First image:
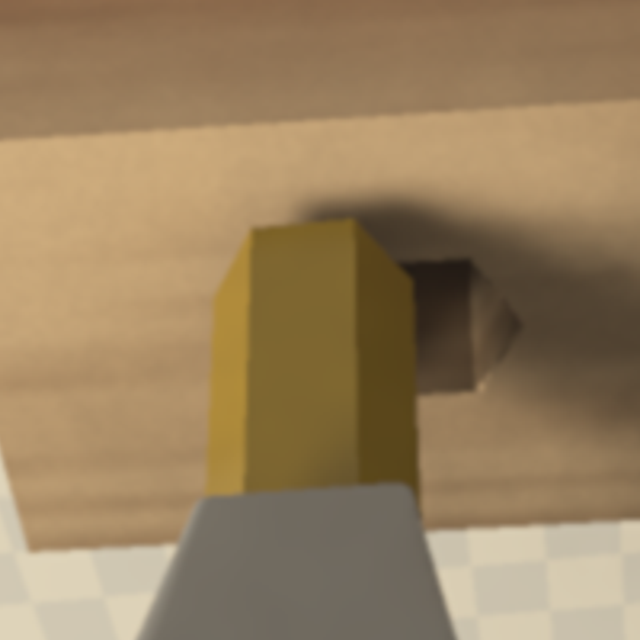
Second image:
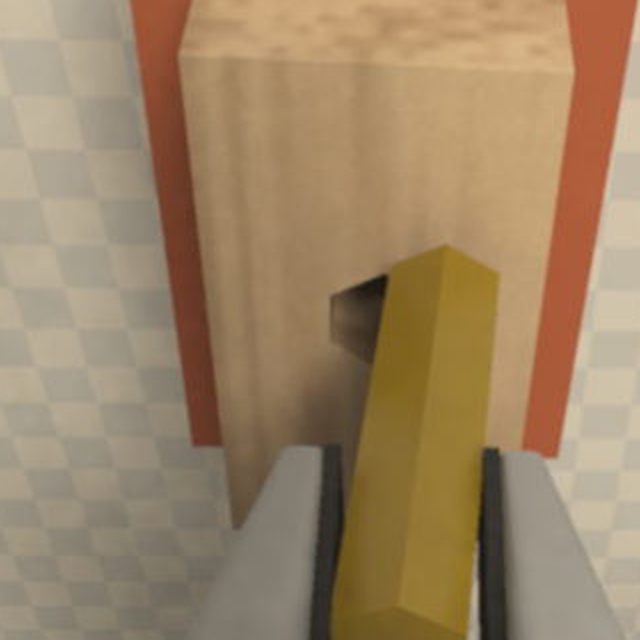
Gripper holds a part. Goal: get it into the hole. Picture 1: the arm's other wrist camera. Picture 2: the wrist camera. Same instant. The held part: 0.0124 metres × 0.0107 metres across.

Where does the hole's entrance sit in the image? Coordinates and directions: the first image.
(422, 332)
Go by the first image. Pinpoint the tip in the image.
(312, 289)
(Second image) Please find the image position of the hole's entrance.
(382, 323)
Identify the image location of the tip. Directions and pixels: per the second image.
(444, 293)
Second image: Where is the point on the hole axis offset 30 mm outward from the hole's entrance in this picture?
(372, 544)
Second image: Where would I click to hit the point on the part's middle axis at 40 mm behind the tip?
(401, 618)
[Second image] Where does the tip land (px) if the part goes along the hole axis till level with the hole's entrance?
(444, 276)
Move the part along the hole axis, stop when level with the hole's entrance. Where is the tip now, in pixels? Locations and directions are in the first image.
(313, 261)
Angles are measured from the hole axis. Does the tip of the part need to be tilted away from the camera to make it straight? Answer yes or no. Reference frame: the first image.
yes
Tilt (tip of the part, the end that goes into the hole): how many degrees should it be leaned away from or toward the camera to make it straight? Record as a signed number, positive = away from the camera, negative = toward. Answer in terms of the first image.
5°
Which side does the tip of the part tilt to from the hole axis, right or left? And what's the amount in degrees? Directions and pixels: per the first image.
Left, 1°
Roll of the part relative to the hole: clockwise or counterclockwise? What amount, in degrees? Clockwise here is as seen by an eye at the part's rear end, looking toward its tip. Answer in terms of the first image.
Counterclockwise, 1°
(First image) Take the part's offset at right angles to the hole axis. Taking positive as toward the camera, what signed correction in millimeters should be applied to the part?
-5.6 mm
